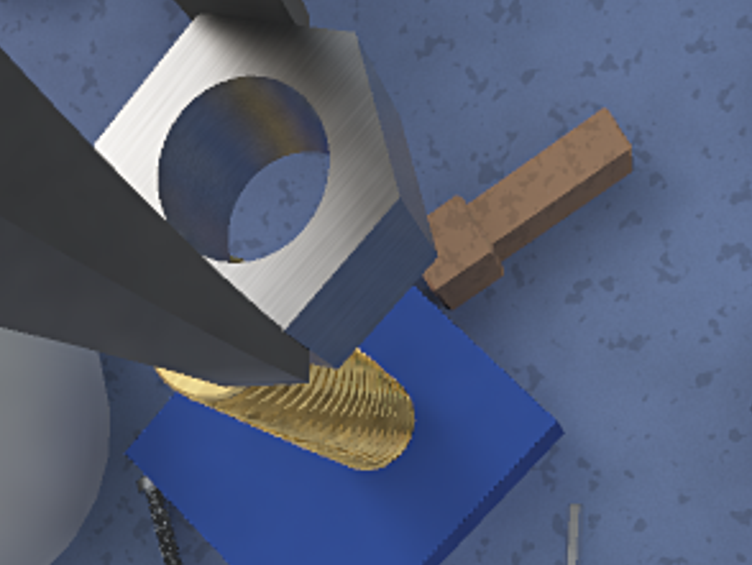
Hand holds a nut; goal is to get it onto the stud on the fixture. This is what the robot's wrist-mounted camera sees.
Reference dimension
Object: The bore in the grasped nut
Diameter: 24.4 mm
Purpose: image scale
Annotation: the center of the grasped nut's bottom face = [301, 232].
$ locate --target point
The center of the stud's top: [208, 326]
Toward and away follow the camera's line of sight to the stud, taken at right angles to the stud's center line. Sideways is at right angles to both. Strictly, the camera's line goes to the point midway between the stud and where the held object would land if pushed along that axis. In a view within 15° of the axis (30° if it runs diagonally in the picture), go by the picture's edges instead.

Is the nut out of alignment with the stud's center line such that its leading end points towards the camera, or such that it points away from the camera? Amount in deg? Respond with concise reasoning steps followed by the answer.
Leading end at [301, 232]
20 mm back along its center line: [242, 171]
If it were straight, that would be at [241, 171]
The difference has a component of 1.0 px towards the camera
At about 6.88 px/mm, that's 1.0 / 6.88 = 0.1 mm
Its tail end leans asin(0.1 / 20) = 0° that way
=> 0°

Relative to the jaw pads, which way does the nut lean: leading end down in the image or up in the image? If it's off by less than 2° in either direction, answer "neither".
neither

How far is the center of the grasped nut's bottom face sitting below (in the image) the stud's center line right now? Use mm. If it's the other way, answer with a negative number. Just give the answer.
-20.0

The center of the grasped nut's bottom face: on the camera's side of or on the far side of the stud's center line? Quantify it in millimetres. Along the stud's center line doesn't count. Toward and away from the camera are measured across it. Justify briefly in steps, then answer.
Leading end at [301, 232], stud at [208, 326]
Gap along the axis ≈ 0.4 mm
Pushed straight on, it lands at [302, 233]
Its miss has a component of 24.7 px towards the camera
Scale that way ≈ 5.91 px/mm
Offset = 24.7 / 5.91 = 4.2 mm
=> camera's side, 4.2 mm

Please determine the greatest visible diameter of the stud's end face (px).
140 px

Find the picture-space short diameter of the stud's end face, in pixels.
124 px

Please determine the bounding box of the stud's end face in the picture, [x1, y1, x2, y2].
[147, 256, 272, 395]

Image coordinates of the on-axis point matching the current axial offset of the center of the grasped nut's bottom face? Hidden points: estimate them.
[207, 325]
